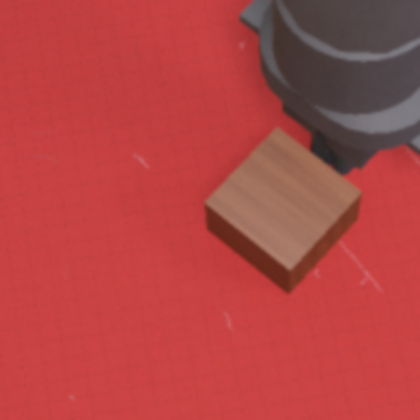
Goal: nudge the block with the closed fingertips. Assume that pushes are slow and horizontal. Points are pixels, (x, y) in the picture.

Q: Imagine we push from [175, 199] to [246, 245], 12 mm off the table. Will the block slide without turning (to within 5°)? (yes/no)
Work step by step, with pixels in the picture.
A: In the picture, it goes mostly right.
The center of mass is at [282, 211].
The push's line passes below the center of mass.
Pushing right, below the center of mass, turns it counterclockwise.
Answer: no
